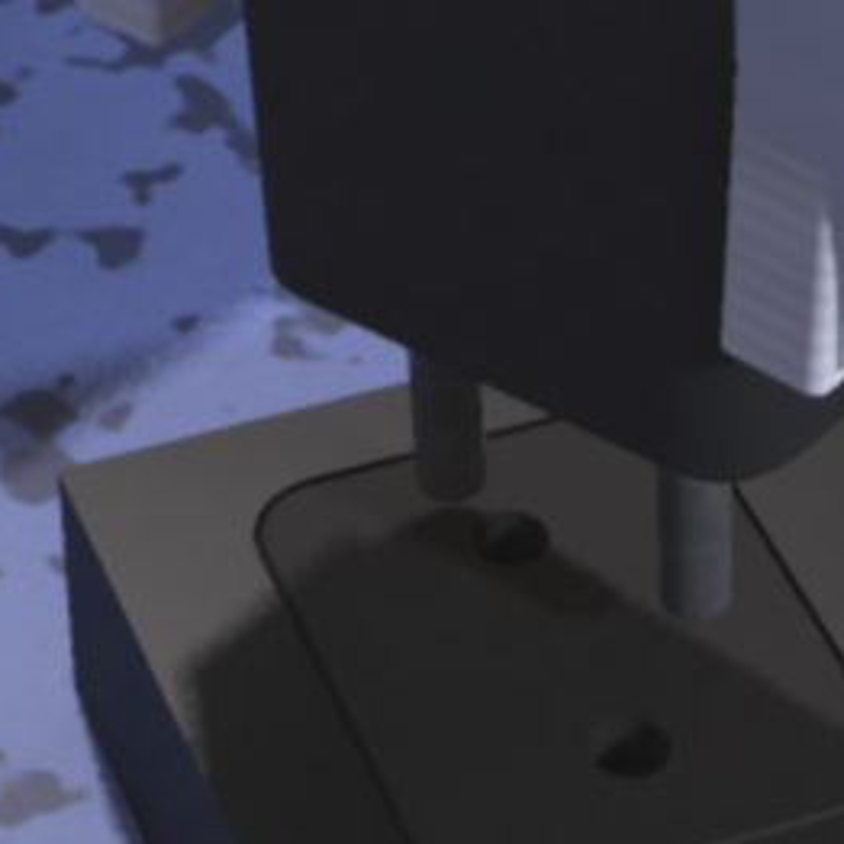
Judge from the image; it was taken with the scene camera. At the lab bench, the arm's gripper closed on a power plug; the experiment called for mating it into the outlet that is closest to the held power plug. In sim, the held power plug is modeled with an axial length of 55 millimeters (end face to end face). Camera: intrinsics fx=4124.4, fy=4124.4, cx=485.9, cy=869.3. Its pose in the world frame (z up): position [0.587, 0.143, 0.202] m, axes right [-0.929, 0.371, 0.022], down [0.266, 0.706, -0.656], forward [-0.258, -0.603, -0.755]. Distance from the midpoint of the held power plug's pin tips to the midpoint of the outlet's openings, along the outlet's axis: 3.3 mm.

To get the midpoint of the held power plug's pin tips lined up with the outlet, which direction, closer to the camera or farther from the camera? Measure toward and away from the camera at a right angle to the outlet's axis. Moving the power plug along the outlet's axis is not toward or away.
closer
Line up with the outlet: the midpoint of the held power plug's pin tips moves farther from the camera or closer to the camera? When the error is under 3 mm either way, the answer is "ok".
closer
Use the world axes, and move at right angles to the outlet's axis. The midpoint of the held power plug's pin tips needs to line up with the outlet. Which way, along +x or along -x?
+x
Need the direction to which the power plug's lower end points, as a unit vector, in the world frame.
[-0.04, 0.09, -0.99]
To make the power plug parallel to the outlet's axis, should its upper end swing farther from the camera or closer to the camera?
closer
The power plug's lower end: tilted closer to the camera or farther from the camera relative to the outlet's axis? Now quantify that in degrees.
closer, 4.0 degrees
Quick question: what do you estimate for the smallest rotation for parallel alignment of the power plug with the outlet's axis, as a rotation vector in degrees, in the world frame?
[-5, -2, 0]
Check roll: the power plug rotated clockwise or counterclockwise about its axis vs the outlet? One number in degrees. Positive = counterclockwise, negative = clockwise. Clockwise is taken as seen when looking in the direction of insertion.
29.5
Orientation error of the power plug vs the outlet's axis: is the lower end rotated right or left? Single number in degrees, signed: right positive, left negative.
4.2
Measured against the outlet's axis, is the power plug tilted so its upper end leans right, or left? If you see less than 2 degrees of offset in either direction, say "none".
left
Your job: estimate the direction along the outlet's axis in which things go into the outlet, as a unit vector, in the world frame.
[0.00, 0.00, -1.00]
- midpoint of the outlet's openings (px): (568, 640)
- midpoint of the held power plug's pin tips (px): (571, 543)
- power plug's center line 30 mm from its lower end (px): (554, 136)
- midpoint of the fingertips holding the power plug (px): (518, 123)
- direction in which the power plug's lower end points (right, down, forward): [0.05, 0.71, 0.70]
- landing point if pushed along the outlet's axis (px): (569, 581)
